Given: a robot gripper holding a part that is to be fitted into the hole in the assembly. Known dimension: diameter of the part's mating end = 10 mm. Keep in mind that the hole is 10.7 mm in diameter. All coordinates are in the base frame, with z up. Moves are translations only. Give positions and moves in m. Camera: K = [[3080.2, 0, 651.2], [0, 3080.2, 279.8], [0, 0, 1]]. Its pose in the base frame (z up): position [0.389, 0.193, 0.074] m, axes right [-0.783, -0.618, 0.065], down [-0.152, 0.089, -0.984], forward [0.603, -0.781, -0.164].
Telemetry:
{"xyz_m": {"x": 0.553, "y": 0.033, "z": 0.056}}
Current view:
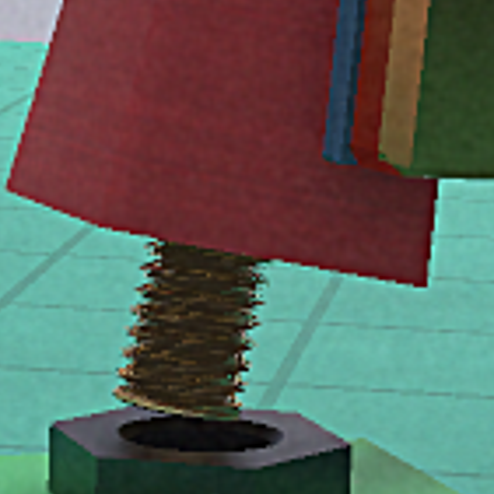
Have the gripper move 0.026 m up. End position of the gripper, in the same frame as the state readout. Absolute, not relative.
{"x": 0.553, "y": 0.033, "z": 0.082}
